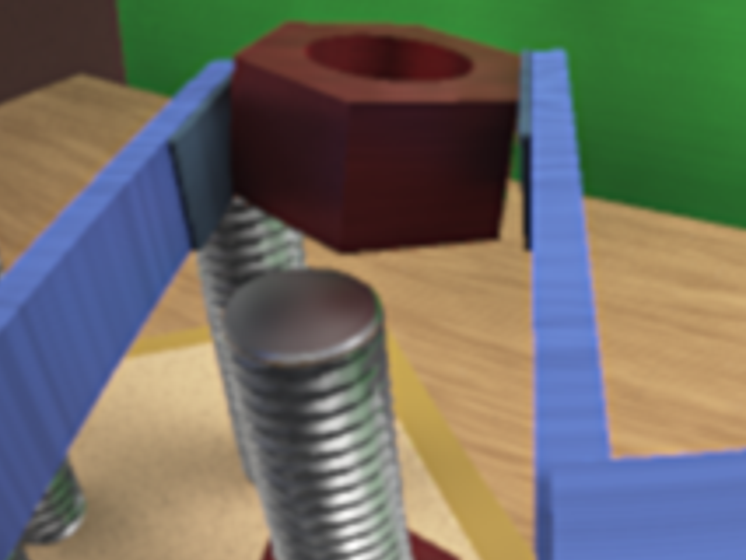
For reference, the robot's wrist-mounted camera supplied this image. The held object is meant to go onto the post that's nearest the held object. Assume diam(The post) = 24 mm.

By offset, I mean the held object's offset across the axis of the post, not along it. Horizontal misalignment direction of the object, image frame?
right

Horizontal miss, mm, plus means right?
12.8 mm

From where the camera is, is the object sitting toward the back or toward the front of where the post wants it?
back

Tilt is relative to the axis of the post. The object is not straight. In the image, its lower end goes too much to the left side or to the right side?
left
